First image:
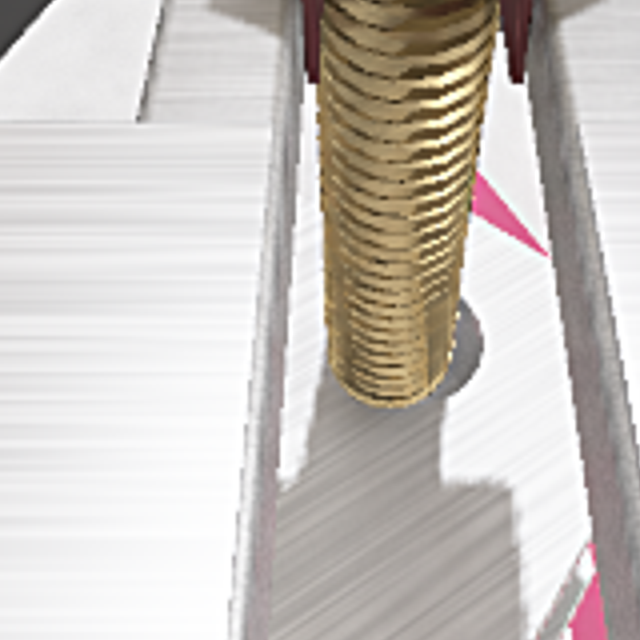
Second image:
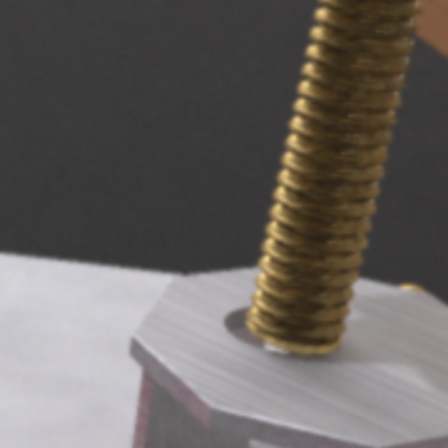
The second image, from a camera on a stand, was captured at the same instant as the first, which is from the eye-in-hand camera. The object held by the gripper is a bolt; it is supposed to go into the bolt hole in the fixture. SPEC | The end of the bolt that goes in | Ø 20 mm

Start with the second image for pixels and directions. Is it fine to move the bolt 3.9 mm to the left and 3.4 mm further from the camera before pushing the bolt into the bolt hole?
No. Swing the bolt's upper end 3.6 degrees to the left and 2.9 degrees nearer to the camera, pivoting on its tip. Then make that move, and push it straight in.
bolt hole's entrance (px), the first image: (418, 339)
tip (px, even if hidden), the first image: (388, 347)
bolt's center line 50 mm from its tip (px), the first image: (397, 168)
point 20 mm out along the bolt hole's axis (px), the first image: (422, 267)
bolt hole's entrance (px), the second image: (274, 328)
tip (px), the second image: (293, 335)
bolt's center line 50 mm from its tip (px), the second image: (348, 96)
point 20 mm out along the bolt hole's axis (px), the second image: (289, 236)
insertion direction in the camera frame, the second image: [-0.12, 0.95, 0.29]
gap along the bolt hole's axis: 0.9 mm
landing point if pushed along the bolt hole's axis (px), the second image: (292, 339)
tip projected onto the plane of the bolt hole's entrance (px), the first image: (388, 350)
